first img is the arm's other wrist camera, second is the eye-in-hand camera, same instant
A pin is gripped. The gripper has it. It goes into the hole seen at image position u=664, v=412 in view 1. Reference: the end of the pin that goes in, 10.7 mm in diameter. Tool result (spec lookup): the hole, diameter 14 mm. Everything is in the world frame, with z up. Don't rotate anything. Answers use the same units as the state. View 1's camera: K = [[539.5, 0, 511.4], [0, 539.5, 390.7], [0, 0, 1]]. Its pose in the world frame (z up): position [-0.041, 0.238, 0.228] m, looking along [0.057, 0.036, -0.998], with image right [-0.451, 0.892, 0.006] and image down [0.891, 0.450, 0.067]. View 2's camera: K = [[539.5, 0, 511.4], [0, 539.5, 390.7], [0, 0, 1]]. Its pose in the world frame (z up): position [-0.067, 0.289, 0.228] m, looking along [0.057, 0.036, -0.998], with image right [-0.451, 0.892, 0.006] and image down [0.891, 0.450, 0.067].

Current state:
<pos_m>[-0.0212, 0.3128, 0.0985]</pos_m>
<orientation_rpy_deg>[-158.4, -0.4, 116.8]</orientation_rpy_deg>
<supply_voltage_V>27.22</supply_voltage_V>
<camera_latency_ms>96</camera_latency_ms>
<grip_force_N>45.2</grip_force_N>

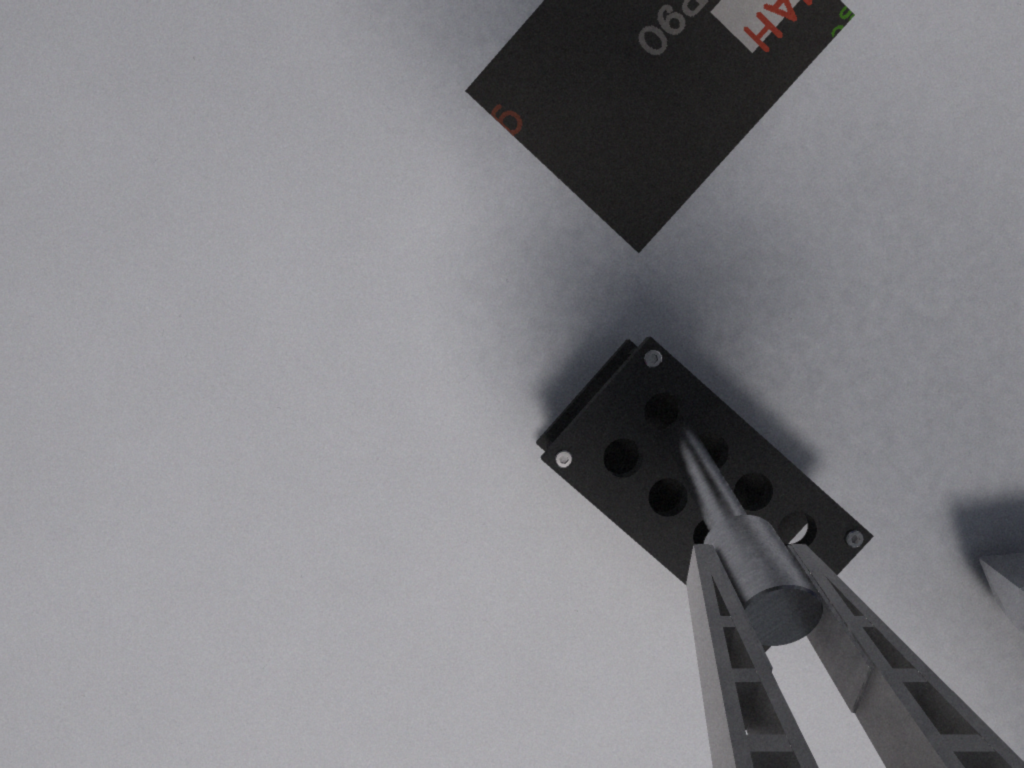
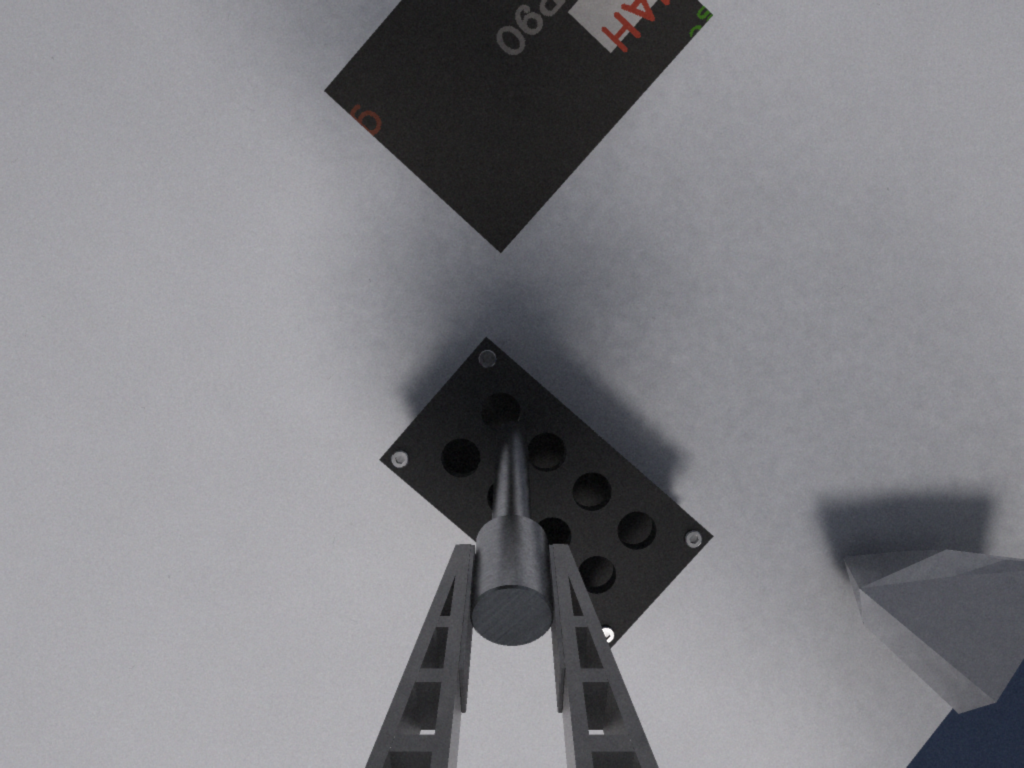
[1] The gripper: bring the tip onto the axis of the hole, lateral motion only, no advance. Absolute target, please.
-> [-0.0259, 0.3062, 0.0985]
